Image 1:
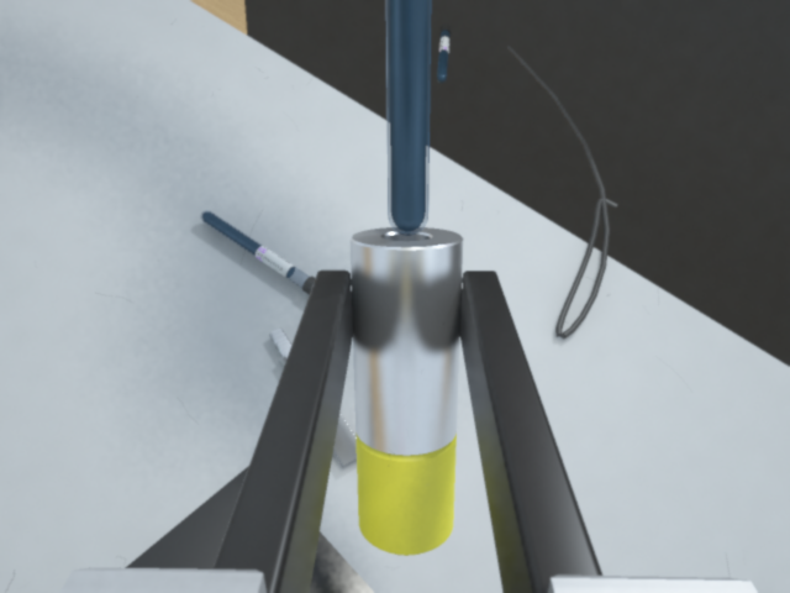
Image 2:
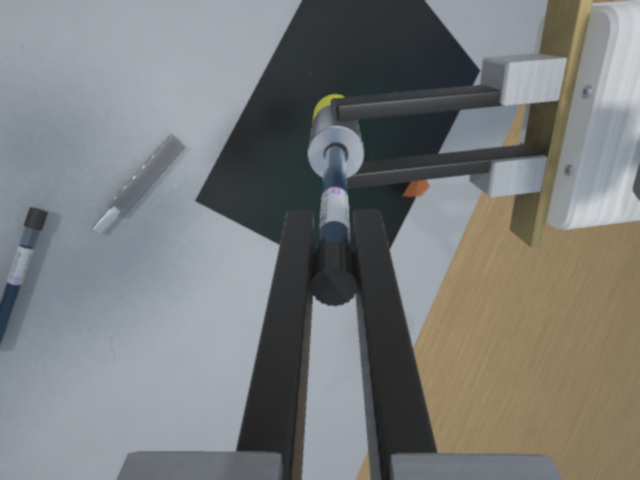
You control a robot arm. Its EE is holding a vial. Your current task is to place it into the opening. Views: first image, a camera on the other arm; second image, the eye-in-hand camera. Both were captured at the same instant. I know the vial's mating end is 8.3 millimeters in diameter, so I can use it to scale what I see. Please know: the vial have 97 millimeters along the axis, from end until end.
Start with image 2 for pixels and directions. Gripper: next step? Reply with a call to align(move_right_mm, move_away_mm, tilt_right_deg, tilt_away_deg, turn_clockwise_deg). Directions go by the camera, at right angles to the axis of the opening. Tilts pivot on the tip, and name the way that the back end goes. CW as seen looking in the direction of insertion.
align(0.3, 0.3, 1, 0, 0)
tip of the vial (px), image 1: [408, 235]
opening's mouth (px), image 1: [406, 236]
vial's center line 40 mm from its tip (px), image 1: [408, 21]
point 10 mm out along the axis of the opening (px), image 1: [406, 186]
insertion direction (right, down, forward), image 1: [0.01, 0.95, 0.30]
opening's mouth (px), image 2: [335, 154]
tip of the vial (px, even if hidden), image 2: [335, 153]
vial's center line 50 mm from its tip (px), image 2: [334, 201]
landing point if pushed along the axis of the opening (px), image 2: [335, 153]
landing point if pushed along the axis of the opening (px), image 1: [408, 235]
